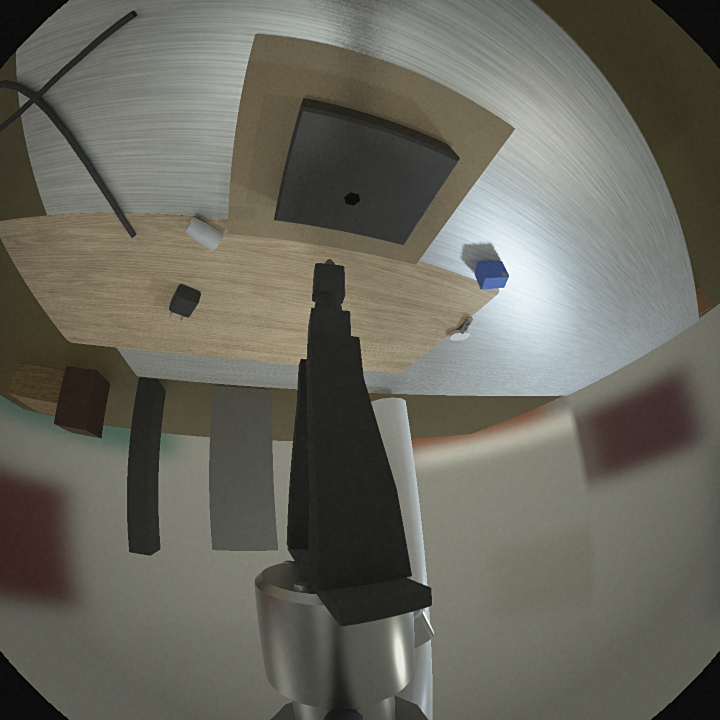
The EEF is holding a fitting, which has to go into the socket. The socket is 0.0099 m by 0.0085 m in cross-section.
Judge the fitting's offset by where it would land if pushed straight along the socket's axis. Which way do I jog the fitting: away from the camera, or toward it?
toward
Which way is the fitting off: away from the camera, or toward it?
away
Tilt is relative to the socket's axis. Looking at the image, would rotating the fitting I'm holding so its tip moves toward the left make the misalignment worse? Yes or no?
No
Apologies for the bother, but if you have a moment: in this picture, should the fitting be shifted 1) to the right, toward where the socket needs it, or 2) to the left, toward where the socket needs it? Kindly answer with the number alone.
1
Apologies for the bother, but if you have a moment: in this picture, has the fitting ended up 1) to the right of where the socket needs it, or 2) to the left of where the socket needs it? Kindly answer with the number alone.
2
